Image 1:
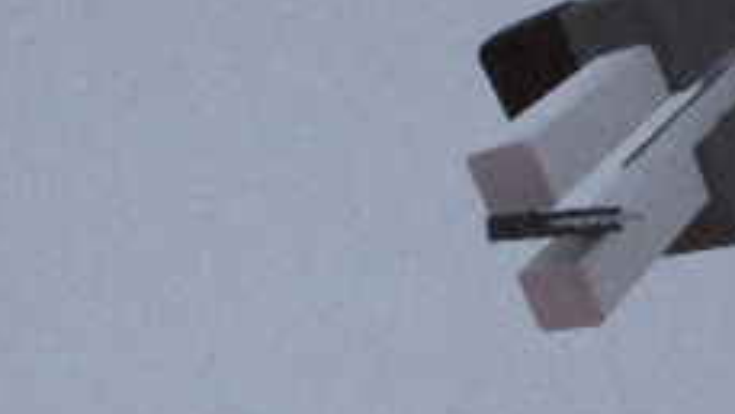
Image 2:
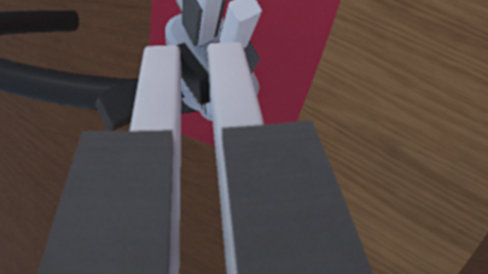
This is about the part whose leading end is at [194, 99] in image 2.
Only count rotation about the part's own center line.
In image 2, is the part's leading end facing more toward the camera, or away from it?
Away

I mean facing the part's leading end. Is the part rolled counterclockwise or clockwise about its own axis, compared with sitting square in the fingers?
Clockwise

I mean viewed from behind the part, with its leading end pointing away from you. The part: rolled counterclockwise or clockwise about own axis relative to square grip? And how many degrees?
Counterclockwise, 23.1 degrees

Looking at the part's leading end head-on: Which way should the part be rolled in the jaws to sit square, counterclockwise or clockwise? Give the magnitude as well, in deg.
Counterclockwise, 23.1 degrees
